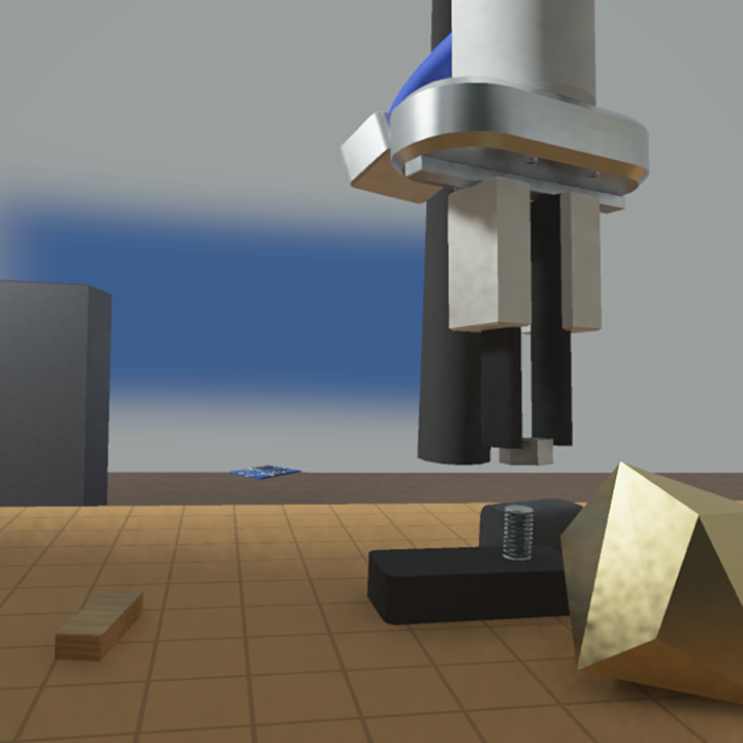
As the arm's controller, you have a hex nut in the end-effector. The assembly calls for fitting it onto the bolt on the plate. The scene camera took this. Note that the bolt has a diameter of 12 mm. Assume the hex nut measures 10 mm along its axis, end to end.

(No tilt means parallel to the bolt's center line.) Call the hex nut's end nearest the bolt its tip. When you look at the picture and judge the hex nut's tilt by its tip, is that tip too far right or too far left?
The tip is too far right.

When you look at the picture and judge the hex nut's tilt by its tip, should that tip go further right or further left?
The tip should go further left.

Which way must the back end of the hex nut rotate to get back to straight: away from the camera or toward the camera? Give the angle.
Toward the camera, 4°

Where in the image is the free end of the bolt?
(519, 508)

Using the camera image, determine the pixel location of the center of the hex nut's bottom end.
(525, 463)

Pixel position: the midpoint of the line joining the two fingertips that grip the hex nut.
(527, 446)

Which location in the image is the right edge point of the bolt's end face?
(533, 509)

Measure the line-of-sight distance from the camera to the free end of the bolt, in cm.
32.2 cm

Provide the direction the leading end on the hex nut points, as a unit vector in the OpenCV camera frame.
[0.00, 1.00, -0.04]

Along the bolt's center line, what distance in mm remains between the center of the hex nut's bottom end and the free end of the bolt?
19 mm

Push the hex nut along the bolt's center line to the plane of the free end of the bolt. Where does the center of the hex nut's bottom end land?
(523, 509)

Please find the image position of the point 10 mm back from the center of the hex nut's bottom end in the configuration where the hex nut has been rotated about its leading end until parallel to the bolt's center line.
(527, 439)
